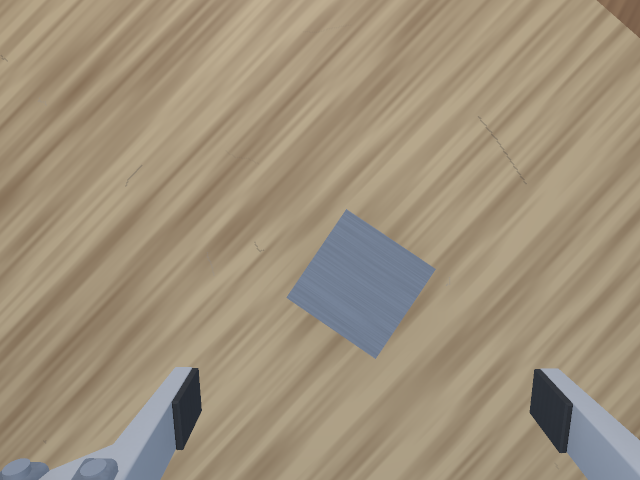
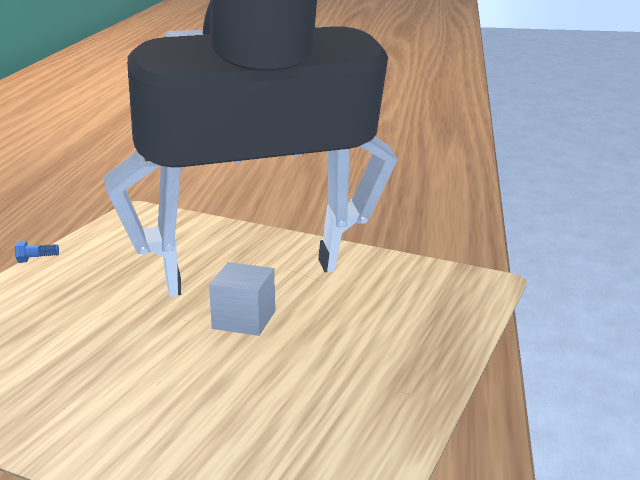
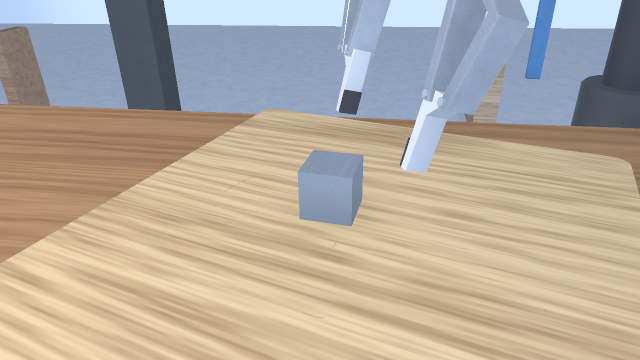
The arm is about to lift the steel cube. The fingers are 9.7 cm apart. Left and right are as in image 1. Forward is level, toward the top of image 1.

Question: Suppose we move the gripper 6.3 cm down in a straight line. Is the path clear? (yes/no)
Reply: no
